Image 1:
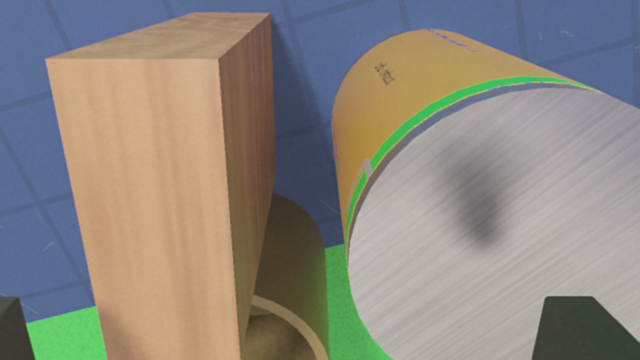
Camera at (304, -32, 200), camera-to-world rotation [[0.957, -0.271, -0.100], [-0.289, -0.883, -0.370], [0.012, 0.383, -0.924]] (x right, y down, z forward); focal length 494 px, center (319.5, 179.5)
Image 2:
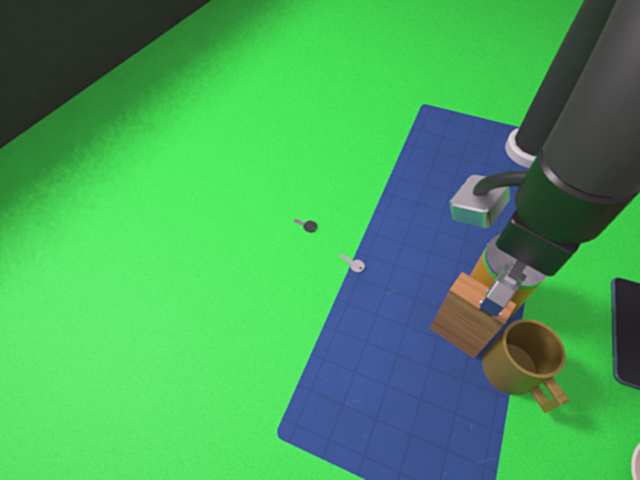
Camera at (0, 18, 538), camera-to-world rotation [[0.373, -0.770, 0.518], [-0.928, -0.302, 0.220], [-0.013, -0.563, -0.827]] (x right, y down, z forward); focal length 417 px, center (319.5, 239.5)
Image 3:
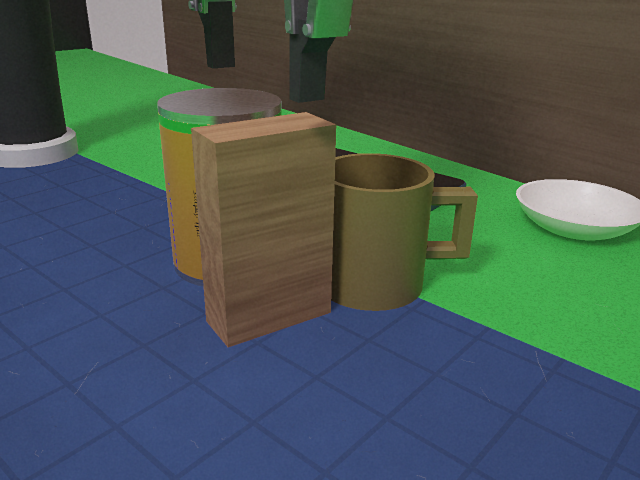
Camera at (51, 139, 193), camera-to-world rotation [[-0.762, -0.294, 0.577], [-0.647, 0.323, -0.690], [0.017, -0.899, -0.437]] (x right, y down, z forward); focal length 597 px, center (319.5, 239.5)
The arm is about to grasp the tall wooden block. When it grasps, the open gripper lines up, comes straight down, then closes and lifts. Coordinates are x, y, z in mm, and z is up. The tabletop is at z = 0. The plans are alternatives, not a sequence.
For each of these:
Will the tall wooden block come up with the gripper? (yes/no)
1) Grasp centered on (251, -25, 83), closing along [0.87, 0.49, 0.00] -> no
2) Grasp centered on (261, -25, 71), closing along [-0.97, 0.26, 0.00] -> no
